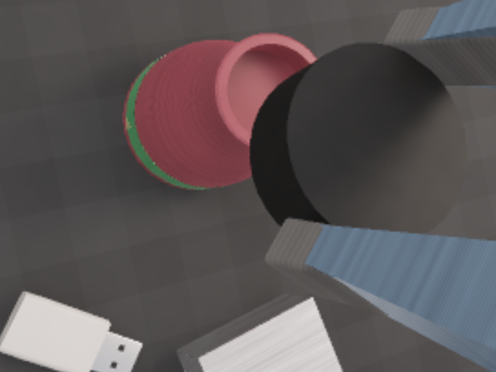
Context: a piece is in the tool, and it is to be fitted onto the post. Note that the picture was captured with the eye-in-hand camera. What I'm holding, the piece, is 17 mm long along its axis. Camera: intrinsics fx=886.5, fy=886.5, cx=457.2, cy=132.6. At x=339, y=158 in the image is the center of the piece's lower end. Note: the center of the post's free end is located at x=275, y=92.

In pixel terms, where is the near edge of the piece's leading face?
x=253, y=183

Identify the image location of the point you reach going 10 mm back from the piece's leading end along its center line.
x=363, y=149

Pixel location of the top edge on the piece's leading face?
x=309, y=69

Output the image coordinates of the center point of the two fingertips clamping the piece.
x=361, y=147

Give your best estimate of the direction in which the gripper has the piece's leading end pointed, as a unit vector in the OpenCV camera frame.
[-0.57, 0.21, 0.80]

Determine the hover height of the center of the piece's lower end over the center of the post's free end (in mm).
67.5 mm

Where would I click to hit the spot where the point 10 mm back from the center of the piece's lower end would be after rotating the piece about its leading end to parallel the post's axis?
x=363, y=154

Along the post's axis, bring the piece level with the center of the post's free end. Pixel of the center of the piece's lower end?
x=221, y=177

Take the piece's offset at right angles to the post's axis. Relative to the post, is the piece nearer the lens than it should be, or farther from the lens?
Nearer

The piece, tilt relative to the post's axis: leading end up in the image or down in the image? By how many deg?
down, 6°

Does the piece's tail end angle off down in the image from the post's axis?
no

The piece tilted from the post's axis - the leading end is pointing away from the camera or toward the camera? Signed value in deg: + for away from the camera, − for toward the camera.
-3

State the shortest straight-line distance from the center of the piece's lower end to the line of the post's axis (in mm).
27.6 mm
